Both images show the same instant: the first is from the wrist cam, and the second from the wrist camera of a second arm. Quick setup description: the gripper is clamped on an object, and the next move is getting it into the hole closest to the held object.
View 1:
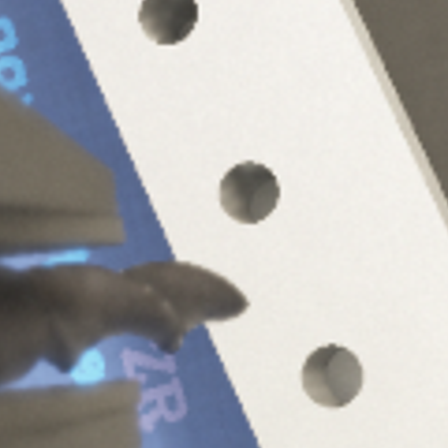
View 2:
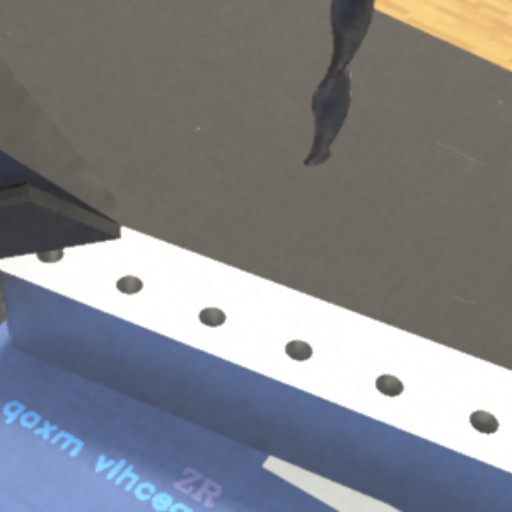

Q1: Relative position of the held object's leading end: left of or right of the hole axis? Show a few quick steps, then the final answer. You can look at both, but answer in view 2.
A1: Leading end at x=317, y=157, hole at x=298, y=350
Gap along the axis ≈ 52.7 mm
Pushed straight in, it lands at x=280, y=336
Its miss has a component of 20.9 px left
Scale that way ≈ 3.95 px/mm
Offset = 20.9 / 3.95 = 5.3 mm
So: Left
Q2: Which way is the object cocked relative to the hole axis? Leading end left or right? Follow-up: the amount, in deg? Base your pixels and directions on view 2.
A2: Left, 1°
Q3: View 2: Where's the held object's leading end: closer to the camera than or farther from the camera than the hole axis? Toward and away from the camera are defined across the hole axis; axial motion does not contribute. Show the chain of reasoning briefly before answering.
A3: Leading end at x=317, y=157, hole at x=298, y=350
Gap along the axis ≈ 52.7 mm
Pushed straight in, it lands at x=280, y=336
Its miss has a component of 9.5 px farther from the camera
Scale that way ≈ 2.91 px/mm
Offset = 9.5 / 2.91 = 3.3 mm
So: Farther
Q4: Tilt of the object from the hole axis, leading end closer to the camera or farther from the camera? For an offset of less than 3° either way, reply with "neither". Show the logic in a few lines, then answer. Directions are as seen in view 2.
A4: If it were straight, the object would be seen about 56° from end-on
It's seen about 50° from end-on
Its tail end leans 56 - 50 = 6° closer to the camera, so its leading end points farther from the camera
So: Farther
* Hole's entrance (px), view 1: x=332, y=376
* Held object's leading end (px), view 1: x=208, y=303
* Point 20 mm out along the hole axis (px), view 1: x=297, y=377
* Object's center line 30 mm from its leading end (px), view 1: x=42, y=320
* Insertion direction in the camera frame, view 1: [0.20, 0.02, 0.98]
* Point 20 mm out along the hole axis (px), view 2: x=312, y=293
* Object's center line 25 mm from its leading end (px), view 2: x=344, y=41
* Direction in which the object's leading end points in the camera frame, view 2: [-0.08, 0.50, 0.86]
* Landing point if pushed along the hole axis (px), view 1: x=327, y=323
